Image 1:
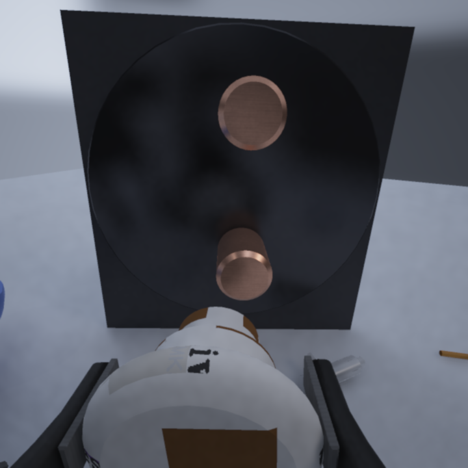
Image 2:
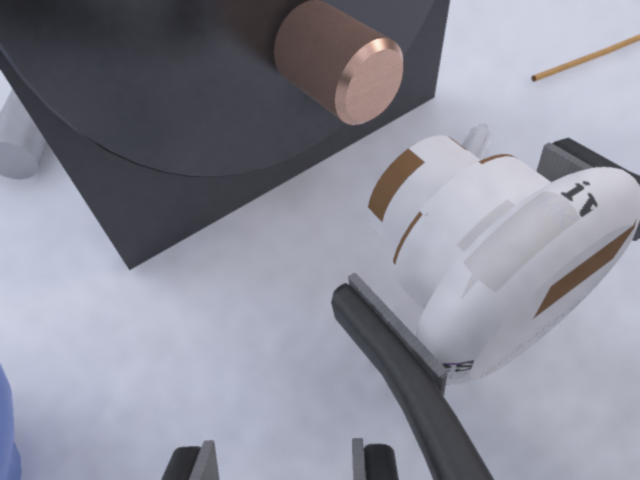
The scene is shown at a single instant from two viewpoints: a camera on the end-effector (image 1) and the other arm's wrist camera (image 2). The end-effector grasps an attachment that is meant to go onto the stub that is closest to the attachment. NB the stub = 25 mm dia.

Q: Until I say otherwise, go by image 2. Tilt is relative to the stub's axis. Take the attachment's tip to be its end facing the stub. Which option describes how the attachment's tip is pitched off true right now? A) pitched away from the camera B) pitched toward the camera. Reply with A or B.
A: A
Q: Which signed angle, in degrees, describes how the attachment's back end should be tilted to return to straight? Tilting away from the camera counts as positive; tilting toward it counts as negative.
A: +3°
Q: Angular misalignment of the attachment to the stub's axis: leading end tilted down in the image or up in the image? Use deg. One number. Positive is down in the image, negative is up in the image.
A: -3
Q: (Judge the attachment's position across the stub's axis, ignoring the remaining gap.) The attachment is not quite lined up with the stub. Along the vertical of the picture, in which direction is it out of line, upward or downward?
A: Downward
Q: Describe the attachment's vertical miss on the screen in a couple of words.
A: Too far down
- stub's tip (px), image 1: (244, 278)
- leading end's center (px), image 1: (218, 340)
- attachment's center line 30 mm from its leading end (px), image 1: (206, 419)
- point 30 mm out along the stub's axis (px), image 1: (250, 322)
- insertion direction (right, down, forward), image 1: [-0.03, -0.36, 0.93]
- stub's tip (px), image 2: (374, 87)
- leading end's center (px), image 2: (413, 185)
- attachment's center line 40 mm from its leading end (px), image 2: (537, 296)
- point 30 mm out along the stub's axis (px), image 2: (457, 141)
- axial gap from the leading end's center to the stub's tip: 0.027 m
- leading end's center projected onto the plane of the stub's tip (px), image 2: (344, 133)
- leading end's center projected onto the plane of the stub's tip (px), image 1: (219, 298)
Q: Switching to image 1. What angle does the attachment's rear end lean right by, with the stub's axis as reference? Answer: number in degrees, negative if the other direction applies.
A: -5
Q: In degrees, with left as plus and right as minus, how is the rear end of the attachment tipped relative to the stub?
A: +5°
